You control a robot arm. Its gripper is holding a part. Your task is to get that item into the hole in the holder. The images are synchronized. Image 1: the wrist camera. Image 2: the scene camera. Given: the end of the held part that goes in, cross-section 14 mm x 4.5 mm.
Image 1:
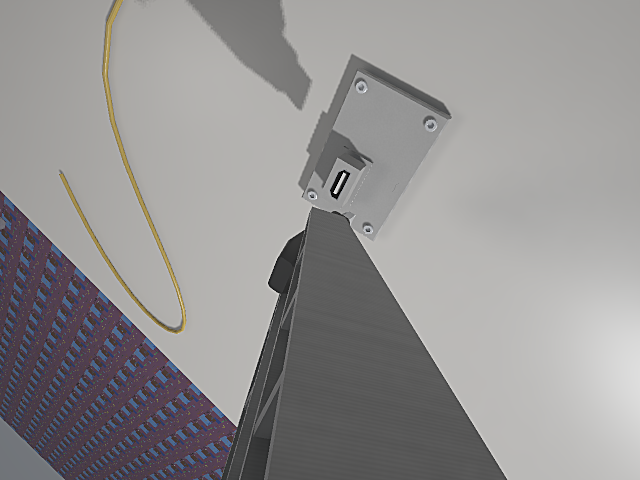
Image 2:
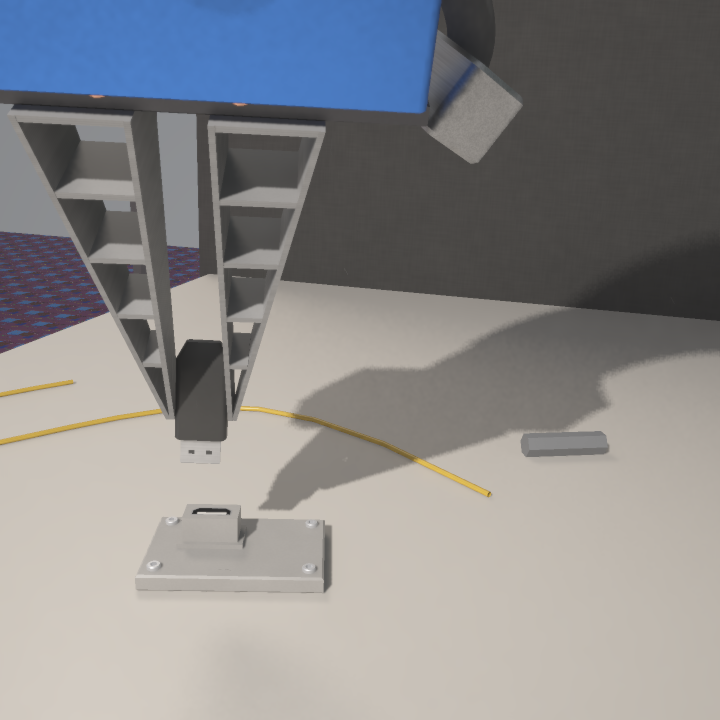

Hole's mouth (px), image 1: [338, 184]
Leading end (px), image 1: [343, 226]
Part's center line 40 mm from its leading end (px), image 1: [287, 269]
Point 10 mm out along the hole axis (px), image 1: [330, 190]
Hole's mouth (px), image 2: [211, 511]
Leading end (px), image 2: [200, 461]
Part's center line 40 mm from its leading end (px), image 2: [203, 352]
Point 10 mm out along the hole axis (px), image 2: [211, 488]
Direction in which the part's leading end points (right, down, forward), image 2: [-0.06, 0.98, 0.19]
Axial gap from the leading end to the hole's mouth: 27.5 mm
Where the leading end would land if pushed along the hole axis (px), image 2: [202, 529]
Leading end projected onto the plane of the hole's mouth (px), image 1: [363, 202]
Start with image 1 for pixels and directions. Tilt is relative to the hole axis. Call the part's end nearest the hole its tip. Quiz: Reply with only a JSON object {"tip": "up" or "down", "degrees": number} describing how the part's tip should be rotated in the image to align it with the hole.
{"tip": "up", "degrees": 4}
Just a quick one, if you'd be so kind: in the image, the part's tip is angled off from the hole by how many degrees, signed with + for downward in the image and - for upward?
+4°
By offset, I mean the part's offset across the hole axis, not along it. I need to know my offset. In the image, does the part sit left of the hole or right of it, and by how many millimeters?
Right of it, 12.2 mm
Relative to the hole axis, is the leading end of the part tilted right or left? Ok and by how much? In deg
Right, 5 degrees
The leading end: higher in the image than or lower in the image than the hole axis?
Lower
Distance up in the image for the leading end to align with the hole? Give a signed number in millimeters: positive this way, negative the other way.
+7.0
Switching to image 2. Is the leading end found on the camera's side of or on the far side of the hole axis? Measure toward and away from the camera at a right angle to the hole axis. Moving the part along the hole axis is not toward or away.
Camera's side
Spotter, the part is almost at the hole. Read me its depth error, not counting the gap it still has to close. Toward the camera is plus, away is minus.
+13.6 mm
